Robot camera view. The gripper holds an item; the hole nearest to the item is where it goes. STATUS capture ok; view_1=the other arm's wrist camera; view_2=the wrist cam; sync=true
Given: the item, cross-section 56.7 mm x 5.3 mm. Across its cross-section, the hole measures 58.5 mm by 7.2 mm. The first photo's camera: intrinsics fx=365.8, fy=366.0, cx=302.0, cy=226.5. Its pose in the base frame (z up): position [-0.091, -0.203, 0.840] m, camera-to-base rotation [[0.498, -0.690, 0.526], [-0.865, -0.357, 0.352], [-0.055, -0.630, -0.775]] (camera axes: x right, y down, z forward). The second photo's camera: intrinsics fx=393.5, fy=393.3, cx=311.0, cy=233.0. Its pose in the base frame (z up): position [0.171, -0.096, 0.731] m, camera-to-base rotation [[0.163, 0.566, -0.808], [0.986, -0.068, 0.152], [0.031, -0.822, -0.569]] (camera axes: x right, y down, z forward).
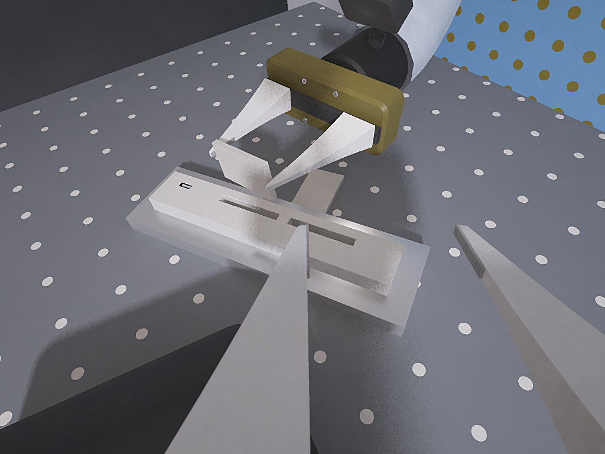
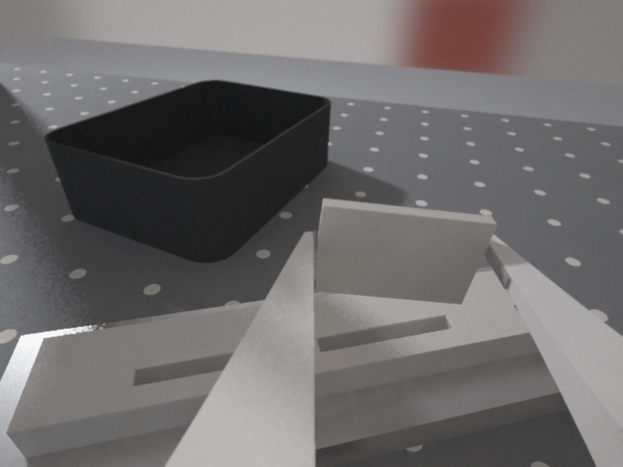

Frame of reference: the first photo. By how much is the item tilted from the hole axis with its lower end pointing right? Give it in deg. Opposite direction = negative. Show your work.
Lower end at (249, 186)
30 mm back along its center line: (240, 157)
If it were straight, that would be at (243, 158)
The difference has a component of 2.7 px left
At about 1.32 px/mm, that's 2.7 / 1.32 = 2.0 mm
Its tail end leans asin(2.0 / 30) = 4° that way, so its lower end points right
Answer: 4

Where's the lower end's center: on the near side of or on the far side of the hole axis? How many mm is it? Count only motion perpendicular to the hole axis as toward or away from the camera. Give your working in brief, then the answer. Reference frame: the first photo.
The first photo: lower end at (249, 186), hole at (248, 206)
The second photo: lower end at (385, 293), hole at (386, 332)
Let g be the gap along the axis, d the offset away from the first photo's camera, and s the offset to the right in the first photo
s ≈ 5.0 mm
In the first photo it looks 15.8 mm out along the axis: 0.69 g + 0.72 d - 0.01 s = 15.8
In the second photo it looks -3.3 mm across the axis (right is positive): 0.95 d - 0.31 s = -3.3
Solving: g = 24.9 mm, d = -1.8 mm
Answer: 1.8 mm to the near side

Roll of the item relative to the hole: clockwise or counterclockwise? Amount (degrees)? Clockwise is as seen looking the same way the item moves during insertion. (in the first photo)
14 deg clockwise

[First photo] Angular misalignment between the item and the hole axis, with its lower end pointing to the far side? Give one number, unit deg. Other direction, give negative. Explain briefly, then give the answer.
If it were straight, the item would be seen about 47° from end-on
It's seen about 50° from end-on
Its tail end leans 50 - 47 = 3° to the far side, so its lower end points to the near side
Answer: -3
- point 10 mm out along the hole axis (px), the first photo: (246, 199)
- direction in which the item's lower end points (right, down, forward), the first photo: [0.14, 0.66, 0.74]
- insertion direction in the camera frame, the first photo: [0.05, 0.63, 0.77]
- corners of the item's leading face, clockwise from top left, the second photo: (310, 281), (456, 295), (461, 304), (310, 291)
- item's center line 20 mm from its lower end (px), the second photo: (398, 250)
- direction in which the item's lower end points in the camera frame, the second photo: [-0.12, 0.83, 0.55]
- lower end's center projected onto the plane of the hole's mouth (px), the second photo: (377, 337)
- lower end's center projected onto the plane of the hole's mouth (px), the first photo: (254, 207)

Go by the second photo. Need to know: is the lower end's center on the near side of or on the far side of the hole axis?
near side

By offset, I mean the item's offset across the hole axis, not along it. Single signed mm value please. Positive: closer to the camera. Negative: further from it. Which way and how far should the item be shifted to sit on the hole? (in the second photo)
-4.1
